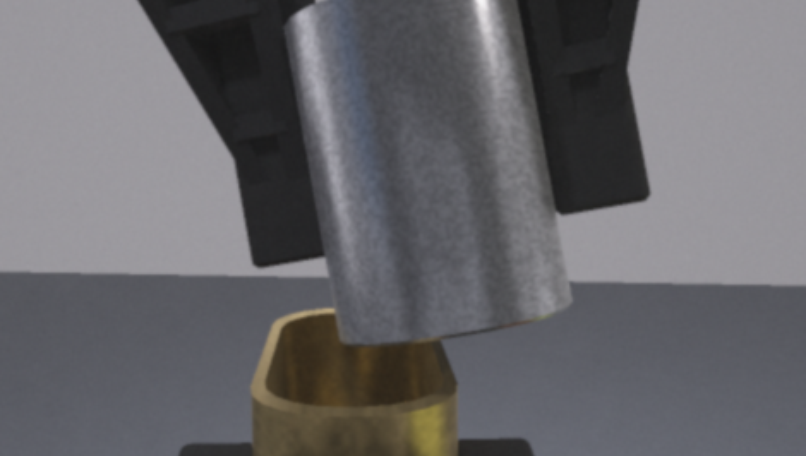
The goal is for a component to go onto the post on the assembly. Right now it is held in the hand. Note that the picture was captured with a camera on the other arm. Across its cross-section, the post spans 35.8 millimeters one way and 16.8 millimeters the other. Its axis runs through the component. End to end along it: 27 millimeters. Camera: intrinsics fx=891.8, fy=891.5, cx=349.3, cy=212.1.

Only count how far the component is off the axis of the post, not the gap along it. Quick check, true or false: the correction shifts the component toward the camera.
True
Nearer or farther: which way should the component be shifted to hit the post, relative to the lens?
Nearer
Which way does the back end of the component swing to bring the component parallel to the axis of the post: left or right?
right
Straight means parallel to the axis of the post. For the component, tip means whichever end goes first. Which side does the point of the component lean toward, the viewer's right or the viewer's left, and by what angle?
The viewer's right, 10°
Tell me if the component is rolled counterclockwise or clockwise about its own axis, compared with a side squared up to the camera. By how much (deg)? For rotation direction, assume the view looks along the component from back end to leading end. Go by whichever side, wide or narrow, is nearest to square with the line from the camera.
6° clockwise
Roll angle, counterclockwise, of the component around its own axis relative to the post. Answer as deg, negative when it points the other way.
-11
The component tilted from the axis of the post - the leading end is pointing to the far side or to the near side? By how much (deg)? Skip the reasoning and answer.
7° to the near side
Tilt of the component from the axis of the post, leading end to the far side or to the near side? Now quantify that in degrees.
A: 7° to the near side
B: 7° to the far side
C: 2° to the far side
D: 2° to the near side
A
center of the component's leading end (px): (464, 308)
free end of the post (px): (353, 350)
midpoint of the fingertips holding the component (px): (449, 233)
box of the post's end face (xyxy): [250, 307, 456, 416]
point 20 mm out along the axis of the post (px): (349, 133)
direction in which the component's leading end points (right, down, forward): [0.18, 0.98, -0.02]
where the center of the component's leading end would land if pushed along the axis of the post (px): (464, 341)
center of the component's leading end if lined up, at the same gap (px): (352, 316)
